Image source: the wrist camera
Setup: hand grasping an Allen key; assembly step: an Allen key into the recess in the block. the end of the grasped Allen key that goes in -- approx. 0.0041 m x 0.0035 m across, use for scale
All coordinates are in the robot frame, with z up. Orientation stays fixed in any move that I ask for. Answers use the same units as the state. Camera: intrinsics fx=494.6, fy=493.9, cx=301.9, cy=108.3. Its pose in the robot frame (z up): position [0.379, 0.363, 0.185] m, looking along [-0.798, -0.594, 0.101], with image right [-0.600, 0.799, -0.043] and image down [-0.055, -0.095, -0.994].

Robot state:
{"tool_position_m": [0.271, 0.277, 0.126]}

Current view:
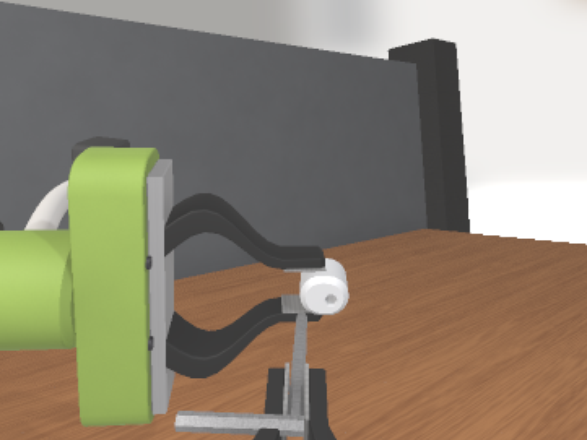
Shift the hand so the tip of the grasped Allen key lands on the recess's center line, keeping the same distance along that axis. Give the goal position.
[0.265, 0.287, 0.127]
